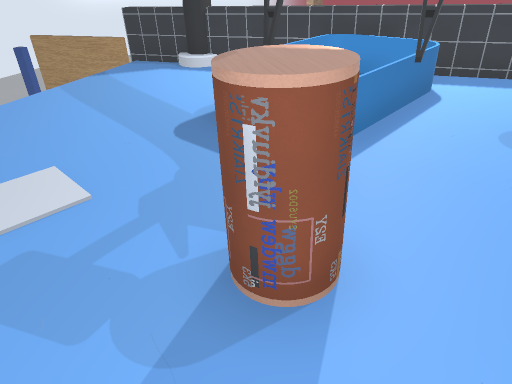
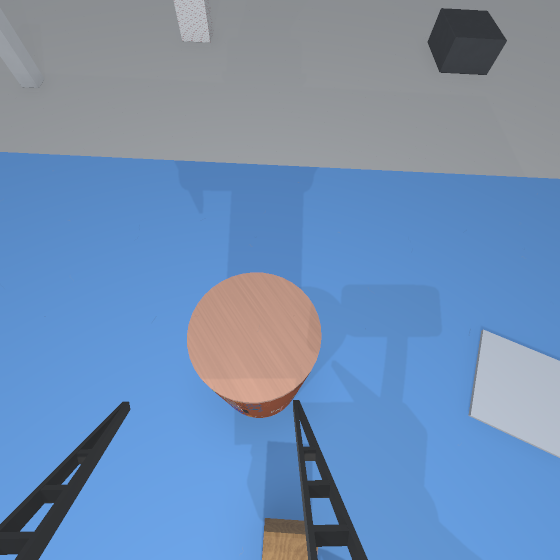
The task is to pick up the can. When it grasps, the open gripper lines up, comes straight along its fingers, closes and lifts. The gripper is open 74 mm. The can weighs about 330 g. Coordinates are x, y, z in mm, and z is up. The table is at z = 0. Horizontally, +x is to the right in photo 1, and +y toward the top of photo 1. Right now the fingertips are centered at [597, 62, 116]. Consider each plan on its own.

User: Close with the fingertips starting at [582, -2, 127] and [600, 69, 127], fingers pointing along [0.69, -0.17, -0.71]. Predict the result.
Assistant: The fingers miss it, and close on air.

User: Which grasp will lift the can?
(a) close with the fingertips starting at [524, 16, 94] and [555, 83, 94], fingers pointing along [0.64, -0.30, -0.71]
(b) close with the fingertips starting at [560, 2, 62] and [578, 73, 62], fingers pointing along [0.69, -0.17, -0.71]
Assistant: (b)

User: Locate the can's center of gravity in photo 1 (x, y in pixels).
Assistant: [284, 177]

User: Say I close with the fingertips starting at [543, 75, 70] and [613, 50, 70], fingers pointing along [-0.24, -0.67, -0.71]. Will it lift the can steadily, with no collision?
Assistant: No.

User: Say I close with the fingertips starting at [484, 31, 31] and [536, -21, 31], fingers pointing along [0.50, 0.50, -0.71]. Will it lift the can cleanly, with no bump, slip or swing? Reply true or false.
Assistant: false

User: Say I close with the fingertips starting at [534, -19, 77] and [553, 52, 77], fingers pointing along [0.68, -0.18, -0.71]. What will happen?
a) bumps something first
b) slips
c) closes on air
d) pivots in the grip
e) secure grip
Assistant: a
